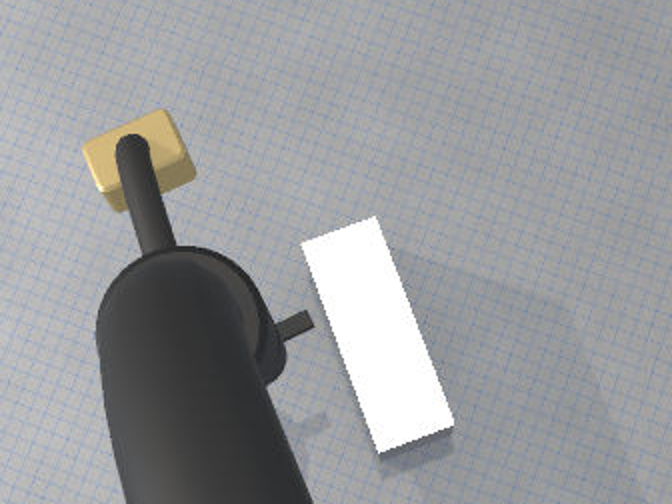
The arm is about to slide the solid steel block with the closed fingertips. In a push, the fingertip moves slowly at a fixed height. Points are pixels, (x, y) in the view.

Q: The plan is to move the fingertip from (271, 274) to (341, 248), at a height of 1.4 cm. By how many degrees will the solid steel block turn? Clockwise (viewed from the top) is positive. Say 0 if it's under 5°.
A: 25

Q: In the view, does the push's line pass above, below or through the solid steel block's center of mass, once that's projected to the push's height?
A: Above it
